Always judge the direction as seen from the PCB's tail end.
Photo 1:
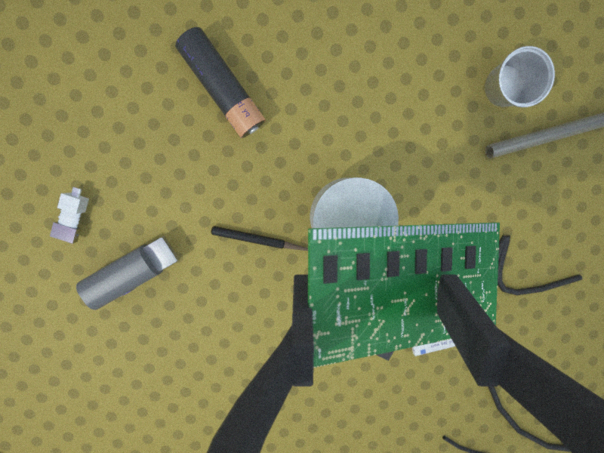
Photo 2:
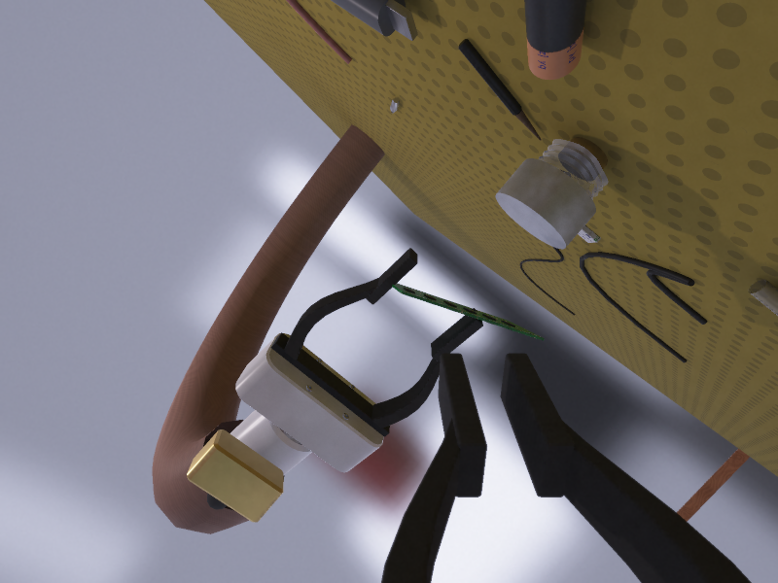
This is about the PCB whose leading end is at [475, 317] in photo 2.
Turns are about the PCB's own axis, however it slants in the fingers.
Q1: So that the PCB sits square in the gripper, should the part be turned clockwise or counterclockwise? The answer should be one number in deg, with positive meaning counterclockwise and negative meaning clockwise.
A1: +23
